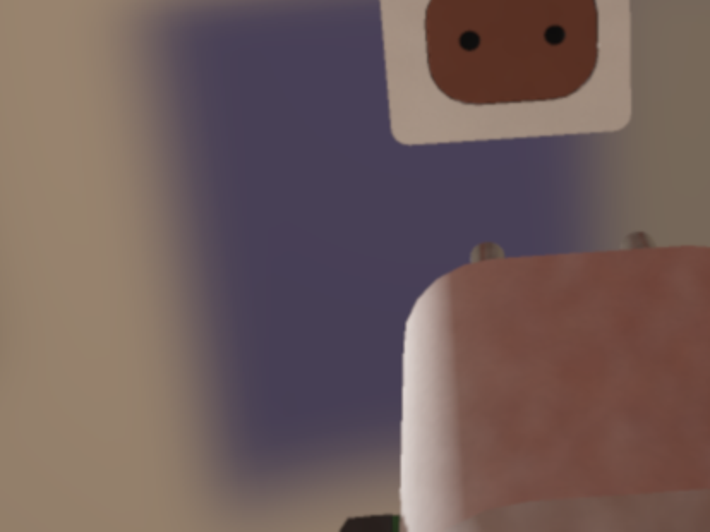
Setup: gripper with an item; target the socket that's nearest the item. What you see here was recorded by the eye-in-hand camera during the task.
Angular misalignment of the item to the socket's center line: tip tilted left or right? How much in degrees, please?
0 degrees
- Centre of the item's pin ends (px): x=561, y=250
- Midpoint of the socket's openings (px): x=512, y=37
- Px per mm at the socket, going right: 4.5
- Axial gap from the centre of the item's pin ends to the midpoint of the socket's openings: 90 mm
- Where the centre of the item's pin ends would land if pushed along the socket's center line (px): x=502, y=39
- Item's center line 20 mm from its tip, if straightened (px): x=589, y=349
